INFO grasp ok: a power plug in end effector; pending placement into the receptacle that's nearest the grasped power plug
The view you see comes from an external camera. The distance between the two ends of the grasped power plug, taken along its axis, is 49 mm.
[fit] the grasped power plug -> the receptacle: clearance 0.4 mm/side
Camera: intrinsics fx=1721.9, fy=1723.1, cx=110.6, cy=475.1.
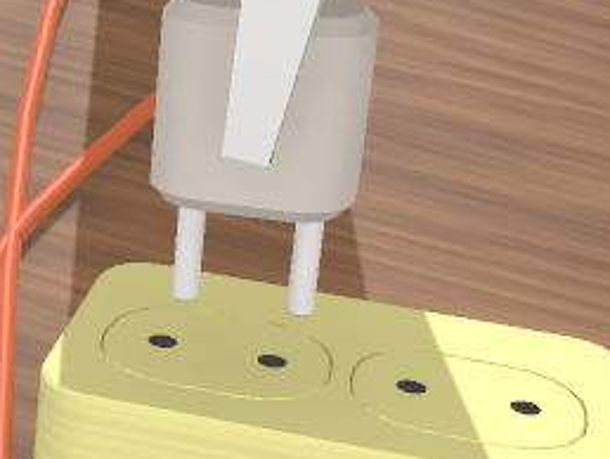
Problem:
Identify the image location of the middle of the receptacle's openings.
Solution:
[217, 351]
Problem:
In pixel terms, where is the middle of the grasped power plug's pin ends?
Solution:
[241, 305]
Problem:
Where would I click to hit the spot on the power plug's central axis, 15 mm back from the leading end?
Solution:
[250, 217]
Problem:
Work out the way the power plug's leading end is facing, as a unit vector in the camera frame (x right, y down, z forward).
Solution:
[-0.06, 0.89, 0.45]
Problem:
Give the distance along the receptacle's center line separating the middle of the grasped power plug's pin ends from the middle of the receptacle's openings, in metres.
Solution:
0.012
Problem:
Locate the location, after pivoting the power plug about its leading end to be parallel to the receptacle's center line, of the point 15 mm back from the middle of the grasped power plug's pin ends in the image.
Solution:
[254, 219]
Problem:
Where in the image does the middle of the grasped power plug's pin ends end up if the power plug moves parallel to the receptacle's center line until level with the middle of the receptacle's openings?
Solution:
[232, 369]
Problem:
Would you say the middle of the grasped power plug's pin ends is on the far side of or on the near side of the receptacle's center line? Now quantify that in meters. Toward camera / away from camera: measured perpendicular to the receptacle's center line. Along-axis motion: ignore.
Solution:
0.006 m to the near side
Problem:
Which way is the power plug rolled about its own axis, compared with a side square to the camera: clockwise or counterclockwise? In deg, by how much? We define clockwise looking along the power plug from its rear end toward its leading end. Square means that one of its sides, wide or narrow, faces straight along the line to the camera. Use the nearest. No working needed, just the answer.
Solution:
7° clockwise
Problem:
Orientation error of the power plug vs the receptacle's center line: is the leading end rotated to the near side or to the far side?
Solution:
near side
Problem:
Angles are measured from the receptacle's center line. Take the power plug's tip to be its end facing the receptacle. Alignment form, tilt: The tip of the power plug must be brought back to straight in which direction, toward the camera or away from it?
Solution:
The tip must be brought back 3° away from the camera.
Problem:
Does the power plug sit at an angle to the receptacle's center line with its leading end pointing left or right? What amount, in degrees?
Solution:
2° right
